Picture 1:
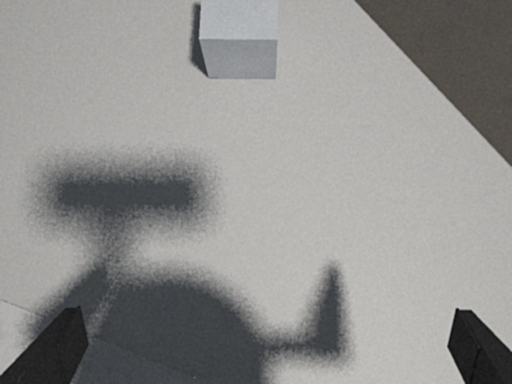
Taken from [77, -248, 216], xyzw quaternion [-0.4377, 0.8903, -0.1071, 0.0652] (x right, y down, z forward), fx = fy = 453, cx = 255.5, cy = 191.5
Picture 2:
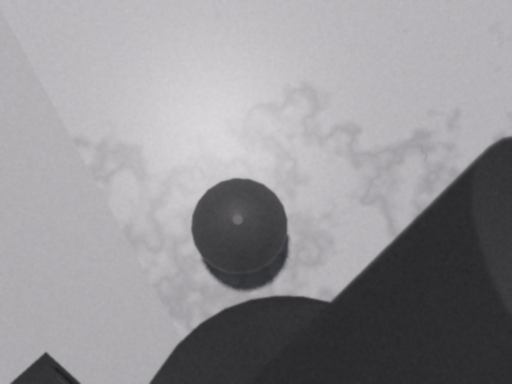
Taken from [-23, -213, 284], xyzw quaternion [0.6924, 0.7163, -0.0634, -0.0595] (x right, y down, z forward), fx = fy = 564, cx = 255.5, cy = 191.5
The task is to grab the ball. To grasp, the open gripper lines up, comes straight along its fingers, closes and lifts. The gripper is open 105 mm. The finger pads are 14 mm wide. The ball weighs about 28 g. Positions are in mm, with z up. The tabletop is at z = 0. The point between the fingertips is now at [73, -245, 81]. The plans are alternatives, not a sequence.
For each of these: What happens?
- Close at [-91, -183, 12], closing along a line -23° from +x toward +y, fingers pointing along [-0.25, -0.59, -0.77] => A finger hits the ball on the way in.
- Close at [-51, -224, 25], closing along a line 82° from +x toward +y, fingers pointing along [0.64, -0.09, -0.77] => It's held firmly, and lifts cleanly.
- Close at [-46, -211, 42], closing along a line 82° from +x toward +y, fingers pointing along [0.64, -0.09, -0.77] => It slips out of the fingers as they lift.
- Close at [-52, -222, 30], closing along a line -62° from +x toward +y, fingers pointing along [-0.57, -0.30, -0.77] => It's held firmly, and lifts cleanly.
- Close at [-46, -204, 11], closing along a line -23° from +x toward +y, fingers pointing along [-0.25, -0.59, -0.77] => A finger catches its edge, and pushes it aside.
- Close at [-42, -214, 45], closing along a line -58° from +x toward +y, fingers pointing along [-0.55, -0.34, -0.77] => The fingers miss it, and close on air.
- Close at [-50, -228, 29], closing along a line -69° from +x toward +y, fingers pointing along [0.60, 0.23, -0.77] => It's held firmly, and lifts cleanly.
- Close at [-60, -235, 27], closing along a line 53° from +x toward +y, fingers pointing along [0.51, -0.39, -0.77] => It's held firmly, and lifts cleanly.
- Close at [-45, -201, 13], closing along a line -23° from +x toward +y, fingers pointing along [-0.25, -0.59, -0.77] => It slips out as the fingers close.
